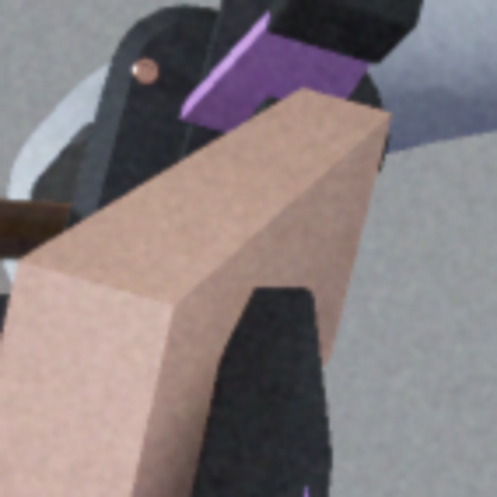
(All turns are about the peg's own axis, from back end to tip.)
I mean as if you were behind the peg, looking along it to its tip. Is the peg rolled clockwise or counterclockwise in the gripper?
Clockwise
